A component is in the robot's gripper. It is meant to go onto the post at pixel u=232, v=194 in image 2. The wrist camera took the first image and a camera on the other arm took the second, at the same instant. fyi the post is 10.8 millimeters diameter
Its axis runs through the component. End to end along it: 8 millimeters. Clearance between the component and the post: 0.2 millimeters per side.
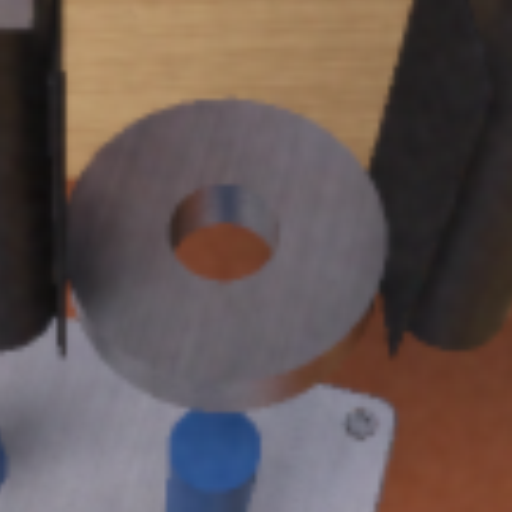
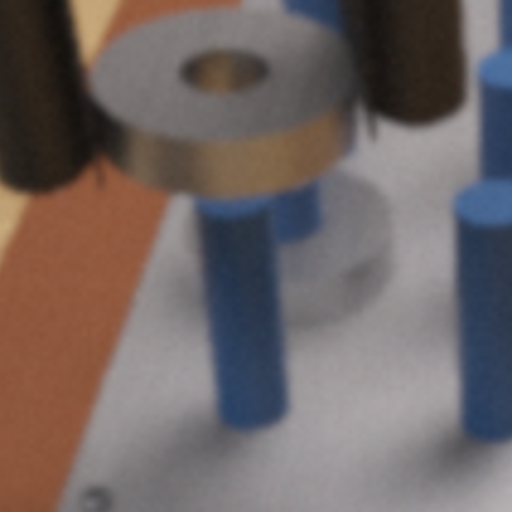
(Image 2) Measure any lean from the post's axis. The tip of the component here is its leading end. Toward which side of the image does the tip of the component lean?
Left
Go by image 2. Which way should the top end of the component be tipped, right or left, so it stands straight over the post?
It should be tipped left.
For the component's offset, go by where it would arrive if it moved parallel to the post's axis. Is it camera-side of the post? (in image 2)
Yes.
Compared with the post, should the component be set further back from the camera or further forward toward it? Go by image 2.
Further back
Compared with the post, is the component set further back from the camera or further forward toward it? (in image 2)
Further forward
